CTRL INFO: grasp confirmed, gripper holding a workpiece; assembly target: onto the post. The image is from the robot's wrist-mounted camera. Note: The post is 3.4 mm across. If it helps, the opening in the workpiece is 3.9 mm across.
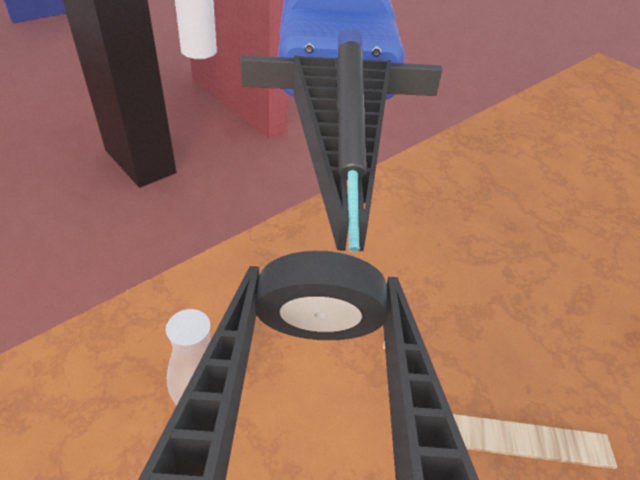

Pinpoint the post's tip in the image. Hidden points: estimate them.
[354, 249]
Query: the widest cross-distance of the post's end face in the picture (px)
10
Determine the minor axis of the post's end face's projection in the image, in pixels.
5
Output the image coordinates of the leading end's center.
[322, 282]
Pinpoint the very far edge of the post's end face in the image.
[353, 251]
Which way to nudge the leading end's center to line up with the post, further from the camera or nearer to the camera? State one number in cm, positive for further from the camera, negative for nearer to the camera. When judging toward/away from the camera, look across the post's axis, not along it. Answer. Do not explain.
-0.1
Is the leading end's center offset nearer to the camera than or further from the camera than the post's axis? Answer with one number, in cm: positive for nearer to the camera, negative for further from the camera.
-0.1
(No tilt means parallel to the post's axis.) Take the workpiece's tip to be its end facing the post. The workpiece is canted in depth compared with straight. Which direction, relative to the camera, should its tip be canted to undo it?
Toward the camera
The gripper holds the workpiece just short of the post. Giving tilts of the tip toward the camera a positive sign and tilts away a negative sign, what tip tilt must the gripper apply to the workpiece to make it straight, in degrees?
+6°
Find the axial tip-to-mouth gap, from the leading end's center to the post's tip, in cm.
1.2
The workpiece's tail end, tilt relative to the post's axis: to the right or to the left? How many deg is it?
2° left
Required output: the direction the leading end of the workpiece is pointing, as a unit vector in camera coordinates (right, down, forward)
[0.06, -0.83, 0.55]
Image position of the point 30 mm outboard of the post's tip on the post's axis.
[355, 339]
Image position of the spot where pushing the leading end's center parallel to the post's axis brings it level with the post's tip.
[323, 250]
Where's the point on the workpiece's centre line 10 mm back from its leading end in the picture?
[320, 311]
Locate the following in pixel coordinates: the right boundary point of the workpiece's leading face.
[386, 285]
